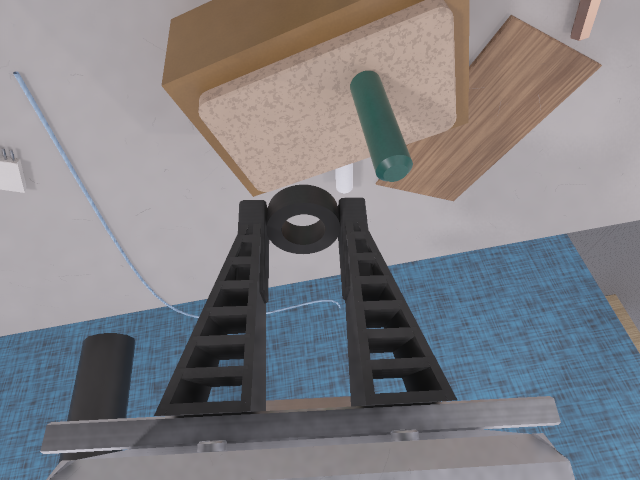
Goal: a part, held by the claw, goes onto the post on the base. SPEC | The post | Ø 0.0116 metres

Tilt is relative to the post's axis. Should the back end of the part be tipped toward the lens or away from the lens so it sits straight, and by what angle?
Away from the lens, 10.7°
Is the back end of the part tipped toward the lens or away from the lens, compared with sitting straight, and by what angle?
Toward the lens, 10.7°
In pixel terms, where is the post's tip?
(395, 173)
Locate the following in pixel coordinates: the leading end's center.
(303, 211)
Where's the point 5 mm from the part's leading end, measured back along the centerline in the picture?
(303, 223)
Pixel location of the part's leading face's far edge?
(311, 234)
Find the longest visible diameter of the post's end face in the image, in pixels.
26
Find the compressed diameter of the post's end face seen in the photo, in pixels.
16
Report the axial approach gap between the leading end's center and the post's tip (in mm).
8
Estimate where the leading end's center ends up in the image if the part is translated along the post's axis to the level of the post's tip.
(299, 191)
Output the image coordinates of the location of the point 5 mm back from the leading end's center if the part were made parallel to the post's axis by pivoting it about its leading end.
(305, 225)
